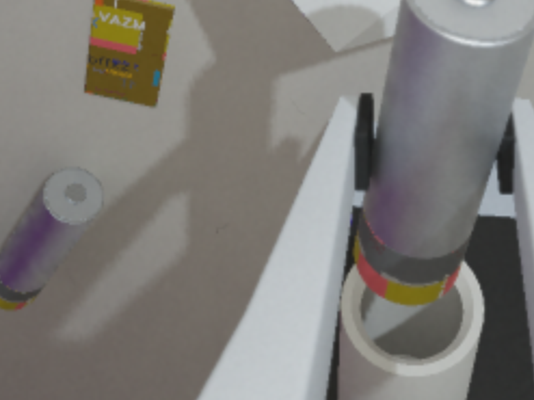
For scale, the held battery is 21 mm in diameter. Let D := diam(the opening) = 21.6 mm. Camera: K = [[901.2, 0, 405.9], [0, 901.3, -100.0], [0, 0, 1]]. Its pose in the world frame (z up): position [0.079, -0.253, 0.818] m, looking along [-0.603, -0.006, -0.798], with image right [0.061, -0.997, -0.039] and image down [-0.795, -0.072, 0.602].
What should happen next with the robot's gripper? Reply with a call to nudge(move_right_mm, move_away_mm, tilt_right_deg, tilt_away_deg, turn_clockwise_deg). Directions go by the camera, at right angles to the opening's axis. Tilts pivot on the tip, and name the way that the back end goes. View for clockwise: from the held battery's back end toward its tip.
nudge(2.2, 1.0, -5, -1, 0)
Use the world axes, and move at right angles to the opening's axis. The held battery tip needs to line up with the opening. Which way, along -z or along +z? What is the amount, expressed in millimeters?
0.9 mm -z
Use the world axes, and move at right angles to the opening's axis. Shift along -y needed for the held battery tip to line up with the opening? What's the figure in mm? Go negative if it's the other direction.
2.2
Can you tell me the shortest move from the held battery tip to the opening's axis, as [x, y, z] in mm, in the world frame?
[0.0, -2.2, -0.9]
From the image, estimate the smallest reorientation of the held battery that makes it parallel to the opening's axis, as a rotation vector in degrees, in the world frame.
[0, -1, 5]
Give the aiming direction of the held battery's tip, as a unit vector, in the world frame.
[-1.00, 0.08, 0.01]
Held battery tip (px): (407, 255)
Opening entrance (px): (412, 303)
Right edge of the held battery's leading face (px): (460, 264)
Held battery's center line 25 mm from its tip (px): (427, 176)
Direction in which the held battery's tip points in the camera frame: [-0.14, 0.79, 0.59]
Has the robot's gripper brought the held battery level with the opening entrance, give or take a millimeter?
No
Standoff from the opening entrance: 19.0 mm
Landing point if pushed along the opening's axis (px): (401, 306)
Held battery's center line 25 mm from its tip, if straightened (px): (415, 176)
